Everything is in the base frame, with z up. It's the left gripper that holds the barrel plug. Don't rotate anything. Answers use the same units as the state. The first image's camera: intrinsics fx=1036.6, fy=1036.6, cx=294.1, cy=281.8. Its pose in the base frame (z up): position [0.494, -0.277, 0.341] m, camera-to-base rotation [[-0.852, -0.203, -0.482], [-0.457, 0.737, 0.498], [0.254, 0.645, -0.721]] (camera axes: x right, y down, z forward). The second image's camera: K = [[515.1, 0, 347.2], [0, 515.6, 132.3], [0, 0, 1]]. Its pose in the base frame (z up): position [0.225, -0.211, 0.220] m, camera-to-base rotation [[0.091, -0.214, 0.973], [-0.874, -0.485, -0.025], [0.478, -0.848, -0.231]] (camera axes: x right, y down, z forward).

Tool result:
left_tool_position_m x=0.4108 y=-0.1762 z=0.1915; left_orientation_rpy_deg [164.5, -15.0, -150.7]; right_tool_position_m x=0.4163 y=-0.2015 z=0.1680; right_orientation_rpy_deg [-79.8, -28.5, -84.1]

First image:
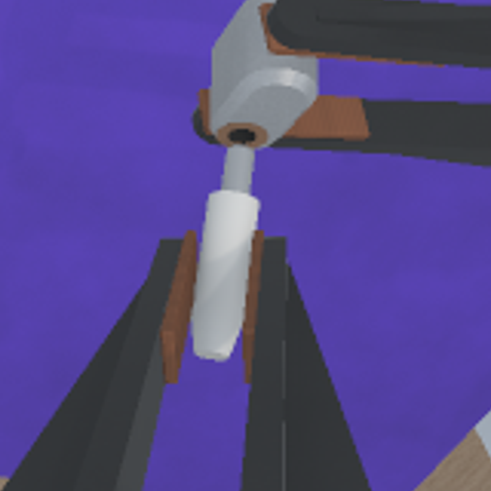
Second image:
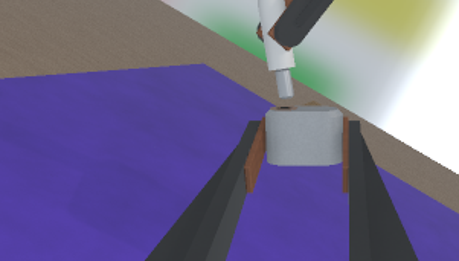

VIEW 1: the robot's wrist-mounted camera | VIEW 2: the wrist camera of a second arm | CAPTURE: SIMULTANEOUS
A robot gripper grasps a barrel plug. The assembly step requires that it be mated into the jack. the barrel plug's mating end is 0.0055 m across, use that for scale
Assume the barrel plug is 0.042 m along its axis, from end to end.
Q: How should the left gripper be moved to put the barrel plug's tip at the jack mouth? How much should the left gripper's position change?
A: x=-0.0007 y=-0.0008 z=-0.0037
